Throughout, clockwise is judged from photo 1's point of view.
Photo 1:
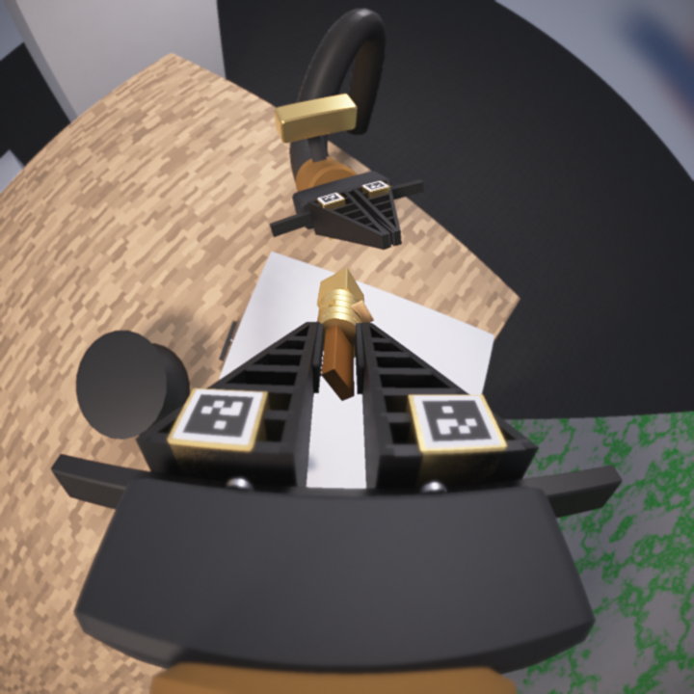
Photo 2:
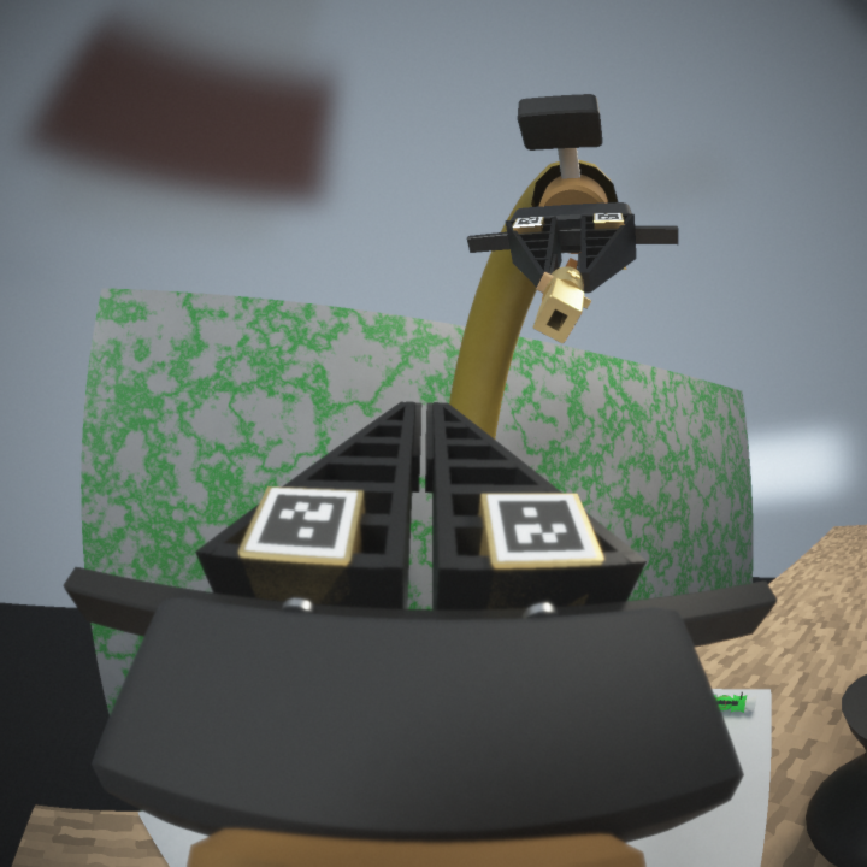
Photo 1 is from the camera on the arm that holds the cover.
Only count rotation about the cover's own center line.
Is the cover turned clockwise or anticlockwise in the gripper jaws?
anticlockwise
